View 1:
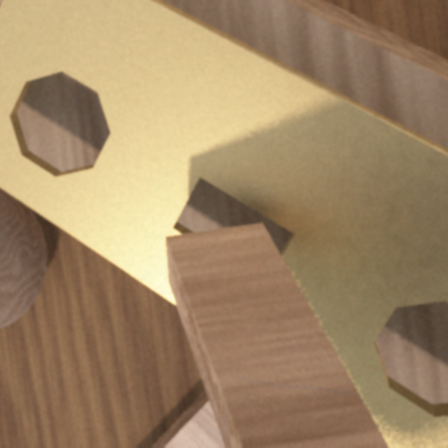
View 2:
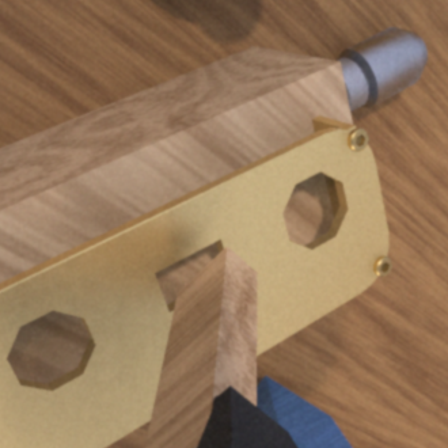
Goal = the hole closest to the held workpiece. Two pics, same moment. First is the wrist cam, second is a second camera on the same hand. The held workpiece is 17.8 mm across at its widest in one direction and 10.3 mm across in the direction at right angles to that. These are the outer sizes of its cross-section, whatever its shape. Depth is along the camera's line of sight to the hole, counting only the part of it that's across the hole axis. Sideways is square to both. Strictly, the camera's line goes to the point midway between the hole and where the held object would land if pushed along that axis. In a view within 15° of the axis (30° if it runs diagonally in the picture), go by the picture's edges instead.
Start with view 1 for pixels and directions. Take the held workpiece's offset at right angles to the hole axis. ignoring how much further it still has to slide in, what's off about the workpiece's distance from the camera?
it's too far
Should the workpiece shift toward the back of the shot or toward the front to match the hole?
Toward the front
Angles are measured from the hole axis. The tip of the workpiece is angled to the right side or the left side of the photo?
It is angled to the left side.
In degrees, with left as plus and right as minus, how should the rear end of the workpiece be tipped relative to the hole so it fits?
+30°
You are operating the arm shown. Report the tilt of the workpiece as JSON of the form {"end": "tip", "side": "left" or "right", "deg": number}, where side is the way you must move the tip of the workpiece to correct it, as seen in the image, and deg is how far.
{"end": "tip", "side": "right", "deg": 30}
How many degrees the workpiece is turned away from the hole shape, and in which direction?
30° counterclockwise
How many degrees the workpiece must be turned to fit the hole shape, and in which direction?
30° clockwise
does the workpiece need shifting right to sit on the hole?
yes
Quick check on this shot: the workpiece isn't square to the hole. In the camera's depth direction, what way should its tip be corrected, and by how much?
Away from the camera, 10°
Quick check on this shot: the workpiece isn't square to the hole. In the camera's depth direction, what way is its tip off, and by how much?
Toward the camera, 10°
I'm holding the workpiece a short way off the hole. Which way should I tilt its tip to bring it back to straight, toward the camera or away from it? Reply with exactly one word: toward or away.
away
